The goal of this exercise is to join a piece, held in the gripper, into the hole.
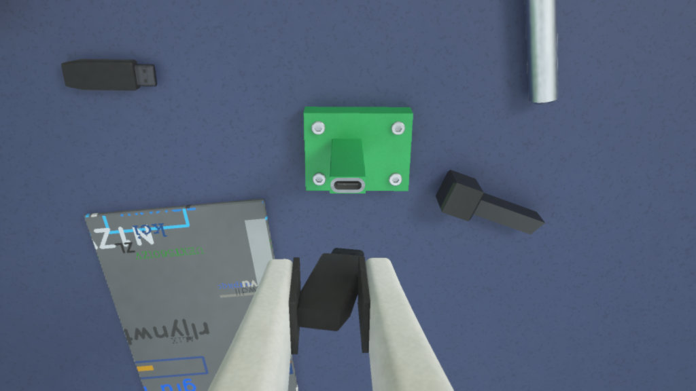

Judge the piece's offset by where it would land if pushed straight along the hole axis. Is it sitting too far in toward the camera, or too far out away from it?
Too far out away from it

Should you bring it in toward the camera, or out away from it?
In toward the camera

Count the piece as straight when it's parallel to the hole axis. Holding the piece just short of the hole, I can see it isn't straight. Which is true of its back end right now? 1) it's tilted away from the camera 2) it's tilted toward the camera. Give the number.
2

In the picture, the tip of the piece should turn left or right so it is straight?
left

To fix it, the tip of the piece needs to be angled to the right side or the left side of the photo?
It needs to be angled to the left side.
